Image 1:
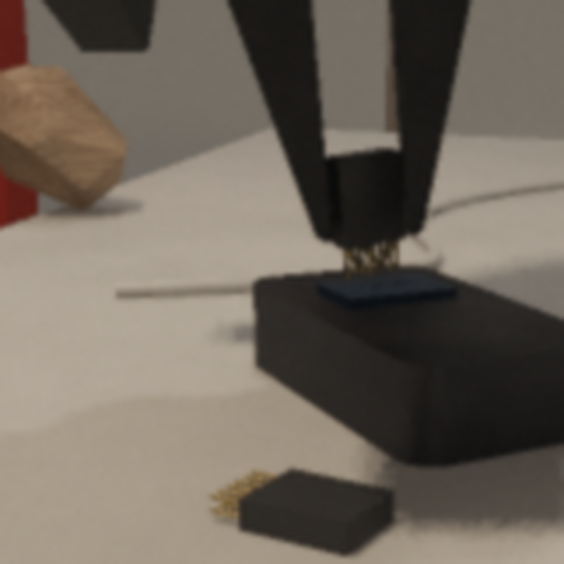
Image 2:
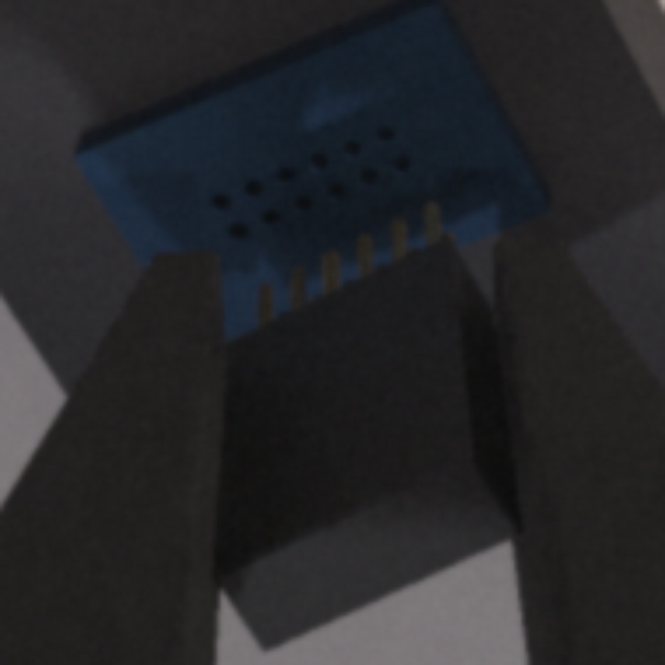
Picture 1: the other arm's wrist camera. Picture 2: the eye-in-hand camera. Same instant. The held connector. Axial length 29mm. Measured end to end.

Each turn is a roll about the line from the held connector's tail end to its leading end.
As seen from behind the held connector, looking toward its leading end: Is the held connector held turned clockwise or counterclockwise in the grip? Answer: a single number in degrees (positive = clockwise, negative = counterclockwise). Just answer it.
-27
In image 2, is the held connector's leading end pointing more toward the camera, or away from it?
Away
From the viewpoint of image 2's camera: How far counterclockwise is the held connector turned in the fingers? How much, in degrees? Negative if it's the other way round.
27
